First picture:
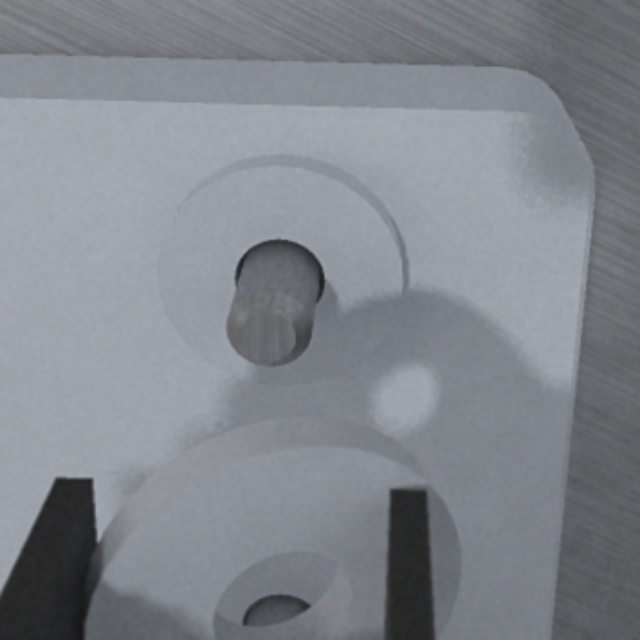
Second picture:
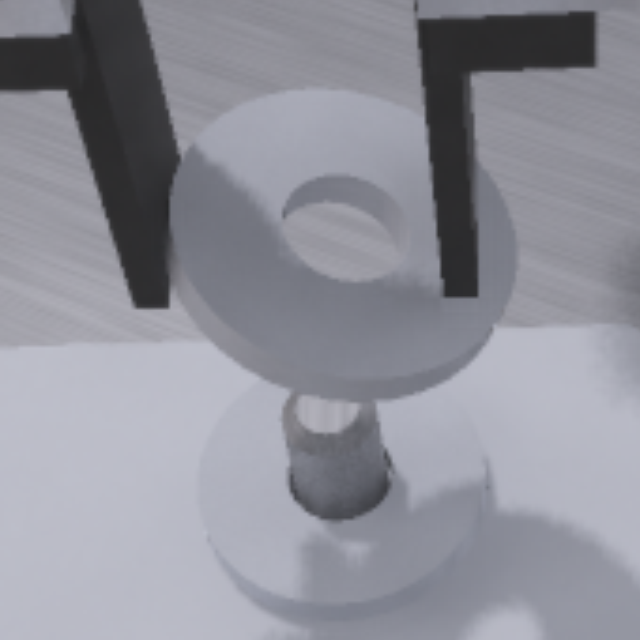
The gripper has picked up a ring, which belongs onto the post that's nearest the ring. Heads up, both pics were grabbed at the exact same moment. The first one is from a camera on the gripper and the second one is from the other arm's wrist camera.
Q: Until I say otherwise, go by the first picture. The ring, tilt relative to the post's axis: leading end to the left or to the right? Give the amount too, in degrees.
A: 18° left
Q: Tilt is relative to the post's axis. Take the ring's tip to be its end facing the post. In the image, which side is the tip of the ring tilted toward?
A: Left
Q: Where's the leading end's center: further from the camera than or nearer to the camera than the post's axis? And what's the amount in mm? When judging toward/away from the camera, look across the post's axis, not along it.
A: 3 mm further
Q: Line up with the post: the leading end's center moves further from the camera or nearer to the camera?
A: Nearer
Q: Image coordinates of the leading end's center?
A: (273, 572)
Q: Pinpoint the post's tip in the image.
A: (267, 337)
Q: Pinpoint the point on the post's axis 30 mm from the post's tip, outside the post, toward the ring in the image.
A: (231, 503)
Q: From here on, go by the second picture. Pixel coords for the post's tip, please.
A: (327, 406)
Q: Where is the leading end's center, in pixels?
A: (336, 254)
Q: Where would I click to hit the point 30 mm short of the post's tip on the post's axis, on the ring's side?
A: (297, 247)
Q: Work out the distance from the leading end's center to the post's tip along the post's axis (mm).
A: 34
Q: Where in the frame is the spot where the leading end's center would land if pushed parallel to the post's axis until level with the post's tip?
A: (367, 436)
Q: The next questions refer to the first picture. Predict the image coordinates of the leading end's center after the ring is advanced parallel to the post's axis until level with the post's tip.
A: (303, 367)
